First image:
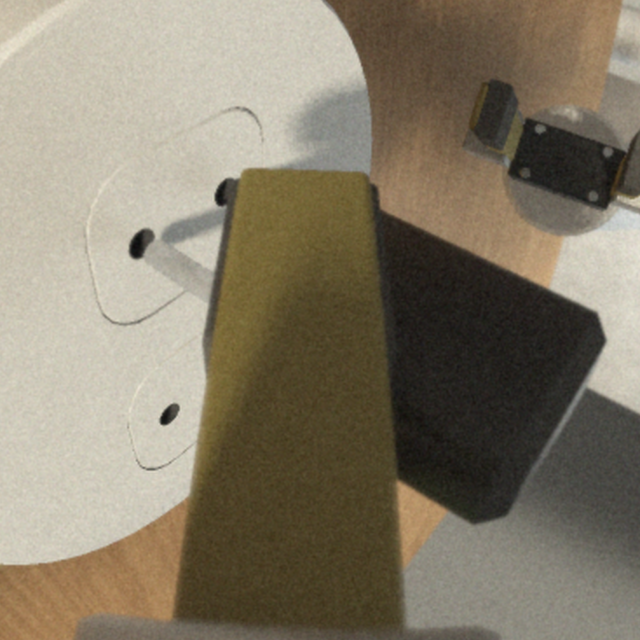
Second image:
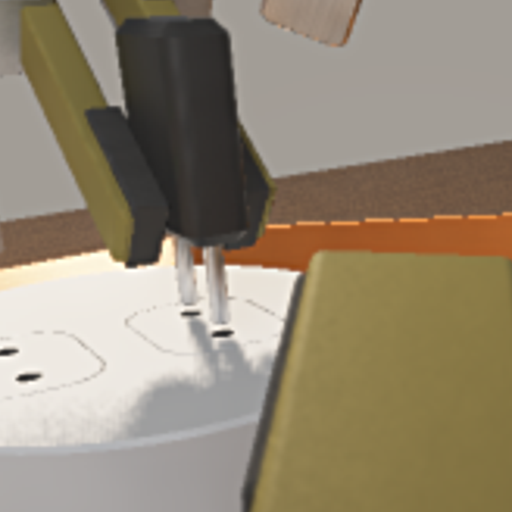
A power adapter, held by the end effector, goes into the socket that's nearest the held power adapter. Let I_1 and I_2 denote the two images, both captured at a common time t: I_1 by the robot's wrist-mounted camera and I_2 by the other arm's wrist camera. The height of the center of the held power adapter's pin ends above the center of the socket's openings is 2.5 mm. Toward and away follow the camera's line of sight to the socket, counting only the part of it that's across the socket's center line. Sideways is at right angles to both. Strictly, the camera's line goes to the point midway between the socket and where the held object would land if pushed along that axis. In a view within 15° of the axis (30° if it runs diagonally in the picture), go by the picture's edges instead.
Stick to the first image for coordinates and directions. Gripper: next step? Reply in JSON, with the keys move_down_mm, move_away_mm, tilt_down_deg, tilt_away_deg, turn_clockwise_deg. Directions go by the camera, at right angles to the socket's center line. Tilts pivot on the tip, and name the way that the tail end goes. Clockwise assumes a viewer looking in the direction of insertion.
{"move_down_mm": 0.0, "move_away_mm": 0.0, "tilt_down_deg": 0, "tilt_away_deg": 0, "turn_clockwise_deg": 0}
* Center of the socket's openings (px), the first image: [185, 216]
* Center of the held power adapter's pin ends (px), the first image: [196, 222]
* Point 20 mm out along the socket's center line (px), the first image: [277, 269]
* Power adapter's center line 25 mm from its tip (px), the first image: [317, 292]
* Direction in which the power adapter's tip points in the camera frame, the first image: [-0.78, -0.38, 0.50]
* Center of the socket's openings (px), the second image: [206, 323]
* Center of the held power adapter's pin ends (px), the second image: [205, 312]
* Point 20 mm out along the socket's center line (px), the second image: [195, 239]
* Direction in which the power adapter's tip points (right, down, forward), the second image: [0.03, 0.90, 0.43]
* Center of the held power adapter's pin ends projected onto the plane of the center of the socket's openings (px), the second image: [206, 323]
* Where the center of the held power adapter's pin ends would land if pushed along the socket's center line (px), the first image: [185, 216]
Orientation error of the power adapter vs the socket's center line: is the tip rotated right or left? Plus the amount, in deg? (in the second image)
0 deg
